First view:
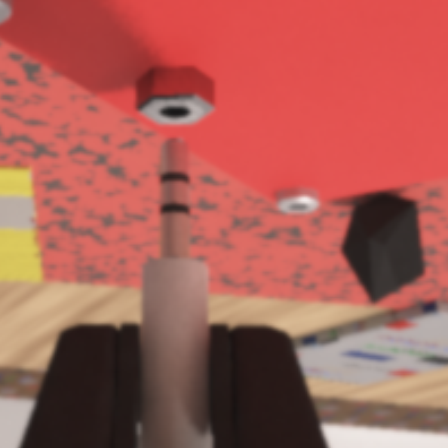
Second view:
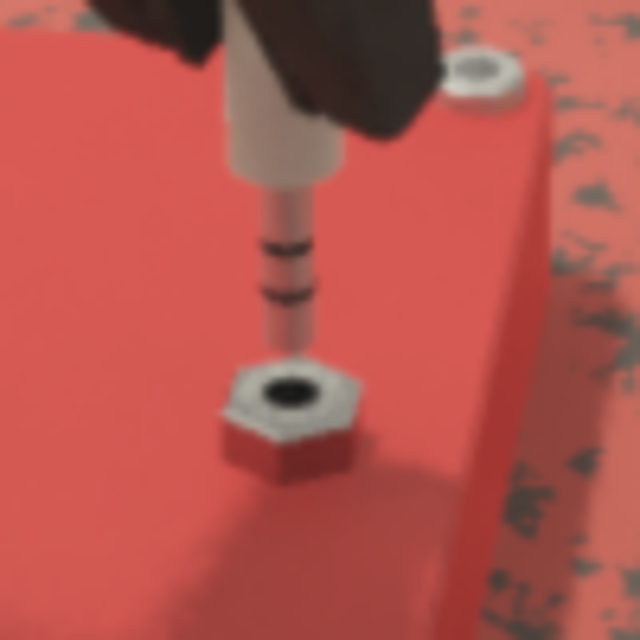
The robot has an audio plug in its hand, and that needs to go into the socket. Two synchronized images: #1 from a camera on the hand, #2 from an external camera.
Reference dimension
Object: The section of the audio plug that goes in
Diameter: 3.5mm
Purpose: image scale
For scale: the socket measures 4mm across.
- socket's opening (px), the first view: [175, 111]
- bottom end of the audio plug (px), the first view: [174, 141]
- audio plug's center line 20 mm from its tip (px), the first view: [174, 326]
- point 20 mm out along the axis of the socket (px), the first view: [174, 289]
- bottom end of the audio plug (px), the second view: [289, 346]
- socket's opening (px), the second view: [291, 393]
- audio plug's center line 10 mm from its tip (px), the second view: [286, 212]
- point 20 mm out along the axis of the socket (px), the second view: [286, 125]
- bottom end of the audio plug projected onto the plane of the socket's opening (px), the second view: [289, 394]
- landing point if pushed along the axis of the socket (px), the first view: [174, 111]
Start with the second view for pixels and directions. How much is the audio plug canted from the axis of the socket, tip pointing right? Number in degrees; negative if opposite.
0
